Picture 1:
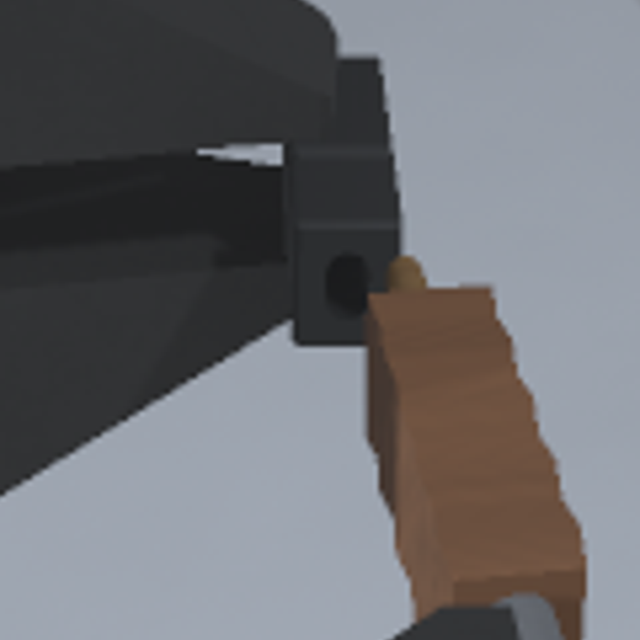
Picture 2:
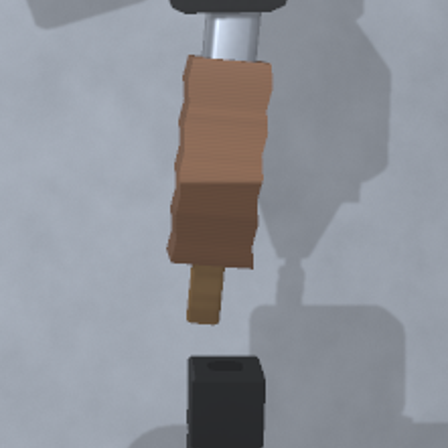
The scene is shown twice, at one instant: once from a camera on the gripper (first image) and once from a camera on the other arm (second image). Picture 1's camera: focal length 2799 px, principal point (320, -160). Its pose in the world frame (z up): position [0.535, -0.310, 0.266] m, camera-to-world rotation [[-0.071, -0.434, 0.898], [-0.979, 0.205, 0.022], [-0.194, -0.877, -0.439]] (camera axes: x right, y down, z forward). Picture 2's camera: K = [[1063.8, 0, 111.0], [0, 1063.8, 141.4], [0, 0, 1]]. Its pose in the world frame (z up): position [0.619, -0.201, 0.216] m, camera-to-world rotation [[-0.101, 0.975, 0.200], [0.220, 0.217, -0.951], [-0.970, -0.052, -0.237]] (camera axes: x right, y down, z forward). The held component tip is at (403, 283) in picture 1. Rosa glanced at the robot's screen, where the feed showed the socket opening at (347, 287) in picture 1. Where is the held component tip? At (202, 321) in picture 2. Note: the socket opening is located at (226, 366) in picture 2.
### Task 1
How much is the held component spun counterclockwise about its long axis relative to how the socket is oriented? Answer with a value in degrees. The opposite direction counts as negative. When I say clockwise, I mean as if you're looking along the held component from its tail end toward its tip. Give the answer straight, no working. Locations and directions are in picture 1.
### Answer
+1
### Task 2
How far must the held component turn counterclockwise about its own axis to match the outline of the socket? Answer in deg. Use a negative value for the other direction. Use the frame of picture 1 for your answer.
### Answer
-1
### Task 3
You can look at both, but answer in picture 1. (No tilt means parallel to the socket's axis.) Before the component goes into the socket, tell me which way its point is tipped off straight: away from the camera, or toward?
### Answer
Toward
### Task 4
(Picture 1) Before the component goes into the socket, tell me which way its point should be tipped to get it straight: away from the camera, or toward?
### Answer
Away
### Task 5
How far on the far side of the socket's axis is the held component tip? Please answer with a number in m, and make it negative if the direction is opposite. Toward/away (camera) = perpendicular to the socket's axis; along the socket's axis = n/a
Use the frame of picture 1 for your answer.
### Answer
-0.0020
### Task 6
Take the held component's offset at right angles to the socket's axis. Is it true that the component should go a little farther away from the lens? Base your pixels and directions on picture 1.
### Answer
Yes
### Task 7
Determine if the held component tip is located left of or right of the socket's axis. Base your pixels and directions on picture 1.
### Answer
Right
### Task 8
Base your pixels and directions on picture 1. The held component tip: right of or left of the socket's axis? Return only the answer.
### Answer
Right
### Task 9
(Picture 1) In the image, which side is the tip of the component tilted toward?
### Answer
Left
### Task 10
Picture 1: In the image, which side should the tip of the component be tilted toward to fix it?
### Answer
Right
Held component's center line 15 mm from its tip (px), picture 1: (456, 453)
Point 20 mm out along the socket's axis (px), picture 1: (366, 486)
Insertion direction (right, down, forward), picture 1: [-0.04, -0.34, 0.94]
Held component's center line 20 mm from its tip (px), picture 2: (220, 143)
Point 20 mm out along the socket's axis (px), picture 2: (231, 189)
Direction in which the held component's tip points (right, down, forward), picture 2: [-0.09, 0.99, 0.12]
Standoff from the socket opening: 0.0040 m
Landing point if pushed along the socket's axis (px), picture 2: (201, 354)
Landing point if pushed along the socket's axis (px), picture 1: (399, 248)
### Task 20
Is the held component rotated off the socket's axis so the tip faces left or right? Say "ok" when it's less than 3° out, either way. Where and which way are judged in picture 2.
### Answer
Left
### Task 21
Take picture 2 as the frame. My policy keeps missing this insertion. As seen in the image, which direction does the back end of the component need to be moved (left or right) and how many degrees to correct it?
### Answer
Left, 4 degrees
